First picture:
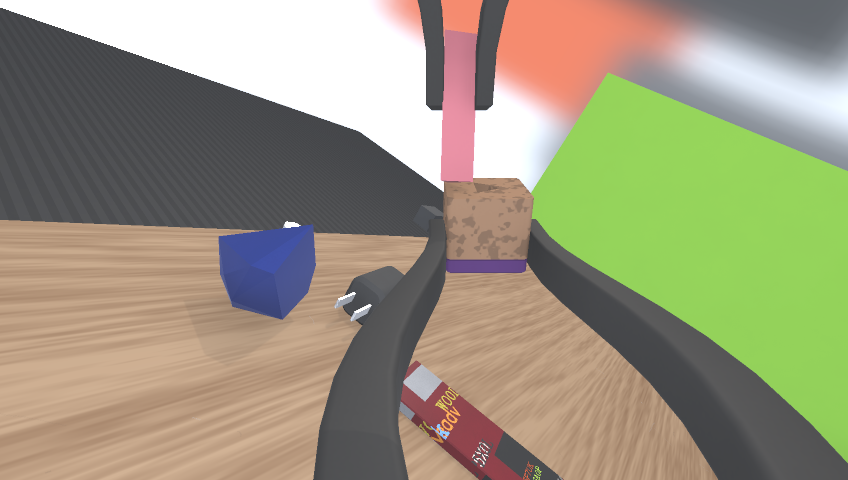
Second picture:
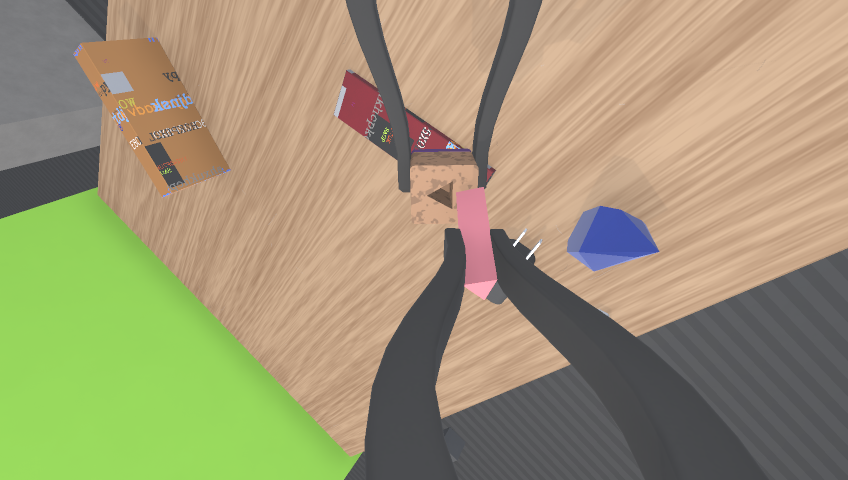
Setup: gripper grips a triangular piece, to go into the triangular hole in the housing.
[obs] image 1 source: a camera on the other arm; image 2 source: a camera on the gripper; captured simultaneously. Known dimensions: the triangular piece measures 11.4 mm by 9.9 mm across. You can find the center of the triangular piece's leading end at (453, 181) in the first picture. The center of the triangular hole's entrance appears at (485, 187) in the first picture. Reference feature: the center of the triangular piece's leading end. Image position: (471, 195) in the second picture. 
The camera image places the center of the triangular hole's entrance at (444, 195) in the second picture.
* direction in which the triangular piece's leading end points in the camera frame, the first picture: [-0.03, 1.00, 0.08]

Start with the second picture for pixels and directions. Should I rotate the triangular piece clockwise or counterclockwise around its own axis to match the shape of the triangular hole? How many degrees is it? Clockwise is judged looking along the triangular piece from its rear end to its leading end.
16° counterclockwise

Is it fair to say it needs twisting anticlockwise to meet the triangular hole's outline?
Yes
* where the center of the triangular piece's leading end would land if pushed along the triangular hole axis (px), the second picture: (470, 193)

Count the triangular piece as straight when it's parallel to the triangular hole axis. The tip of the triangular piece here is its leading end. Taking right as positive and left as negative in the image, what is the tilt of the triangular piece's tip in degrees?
6°

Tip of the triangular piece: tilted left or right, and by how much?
Right by 6°
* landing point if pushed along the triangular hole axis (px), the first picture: (453, 187)
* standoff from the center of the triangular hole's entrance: 0.2 cm
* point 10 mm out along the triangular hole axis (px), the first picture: (487, 158)
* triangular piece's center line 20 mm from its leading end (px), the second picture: (474, 229)

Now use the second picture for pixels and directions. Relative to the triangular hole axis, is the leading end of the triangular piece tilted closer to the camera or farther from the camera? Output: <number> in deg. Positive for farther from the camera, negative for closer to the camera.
-18

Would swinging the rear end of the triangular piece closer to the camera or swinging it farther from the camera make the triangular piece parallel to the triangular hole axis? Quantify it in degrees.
18° closer
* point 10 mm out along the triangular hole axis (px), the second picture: (445, 204)
